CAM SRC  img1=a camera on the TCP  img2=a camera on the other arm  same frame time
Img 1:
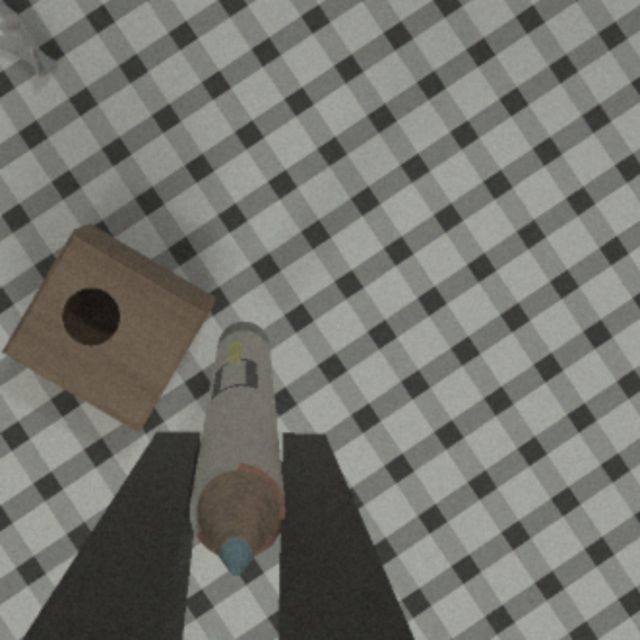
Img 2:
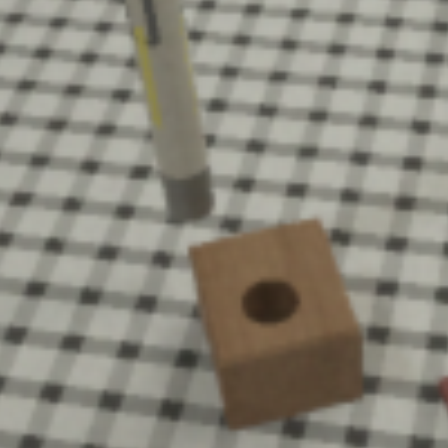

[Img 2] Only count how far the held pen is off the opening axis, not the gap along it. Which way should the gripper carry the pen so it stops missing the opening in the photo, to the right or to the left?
It should carry it to the right.

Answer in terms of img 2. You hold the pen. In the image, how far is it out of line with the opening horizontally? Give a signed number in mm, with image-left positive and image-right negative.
+13.7 mm

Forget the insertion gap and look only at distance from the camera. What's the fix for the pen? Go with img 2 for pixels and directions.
Move it toward the camera.

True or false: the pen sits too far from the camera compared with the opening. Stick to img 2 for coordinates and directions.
True

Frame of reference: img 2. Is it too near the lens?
No
